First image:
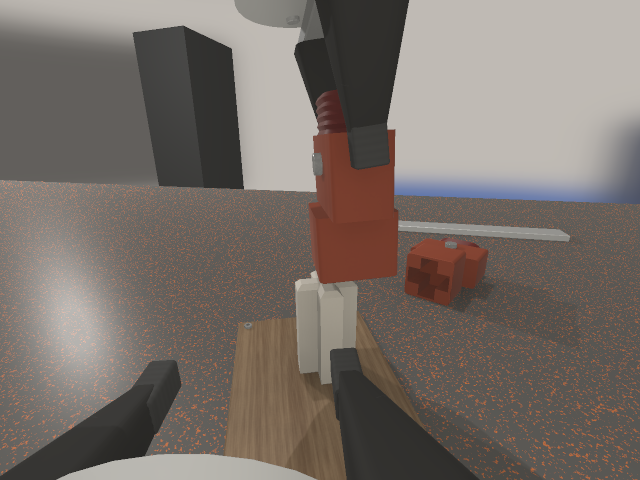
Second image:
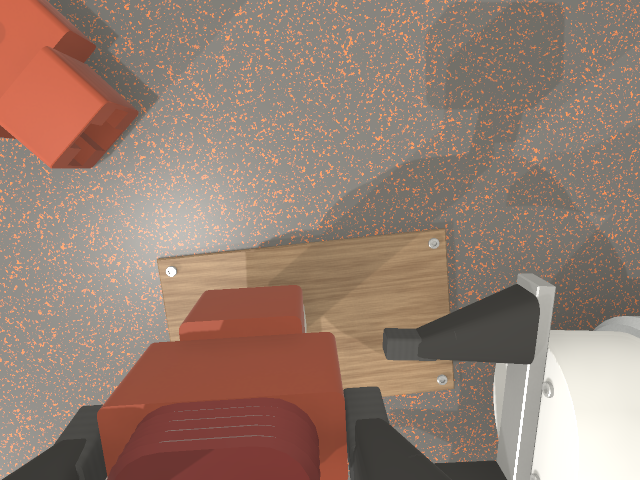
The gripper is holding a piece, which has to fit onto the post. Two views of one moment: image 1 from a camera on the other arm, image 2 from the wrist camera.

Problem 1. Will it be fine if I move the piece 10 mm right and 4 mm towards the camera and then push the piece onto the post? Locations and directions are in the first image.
No. That move goes the wrong way. Swing the piece's back end 2.9 degrees right, pivoting on its leading end. Turn it 2.7 degrees counterclockwise, as seen from its back end. Move the piece 10 mm left and 4 mm towards the camera. Then slide it straight on.
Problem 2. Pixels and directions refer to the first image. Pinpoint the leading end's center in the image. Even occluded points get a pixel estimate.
[351, 265]
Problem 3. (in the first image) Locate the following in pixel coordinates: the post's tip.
[325, 279]
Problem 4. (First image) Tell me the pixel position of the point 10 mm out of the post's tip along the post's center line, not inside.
[325, 257]
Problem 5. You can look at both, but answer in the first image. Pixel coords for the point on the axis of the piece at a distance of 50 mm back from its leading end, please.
[347, 139]
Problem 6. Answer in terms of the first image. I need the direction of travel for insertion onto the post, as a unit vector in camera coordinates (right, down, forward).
[0.01, 0.95, 0.32]
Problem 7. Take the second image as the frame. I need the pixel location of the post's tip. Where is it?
[266, 361]
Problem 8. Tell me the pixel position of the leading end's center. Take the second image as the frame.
[255, 334]
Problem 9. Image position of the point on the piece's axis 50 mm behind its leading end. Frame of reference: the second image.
[227, 440]
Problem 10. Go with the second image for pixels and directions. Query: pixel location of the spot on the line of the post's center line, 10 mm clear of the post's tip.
[264, 375]
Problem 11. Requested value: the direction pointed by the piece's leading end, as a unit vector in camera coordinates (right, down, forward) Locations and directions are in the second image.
[-0.03, -0.21, 0.98]
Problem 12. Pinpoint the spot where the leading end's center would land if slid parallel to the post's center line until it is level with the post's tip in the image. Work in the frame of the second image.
[257, 328]
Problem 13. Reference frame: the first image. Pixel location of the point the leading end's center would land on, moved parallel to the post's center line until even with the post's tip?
[350, 275]
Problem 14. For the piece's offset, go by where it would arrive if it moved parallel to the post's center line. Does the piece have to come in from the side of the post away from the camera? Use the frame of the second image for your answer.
No
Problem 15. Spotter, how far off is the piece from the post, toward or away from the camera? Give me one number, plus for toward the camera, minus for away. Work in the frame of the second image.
+10 mm
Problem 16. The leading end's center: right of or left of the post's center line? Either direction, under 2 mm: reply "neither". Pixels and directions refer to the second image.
Left
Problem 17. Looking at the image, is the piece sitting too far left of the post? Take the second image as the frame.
Yes
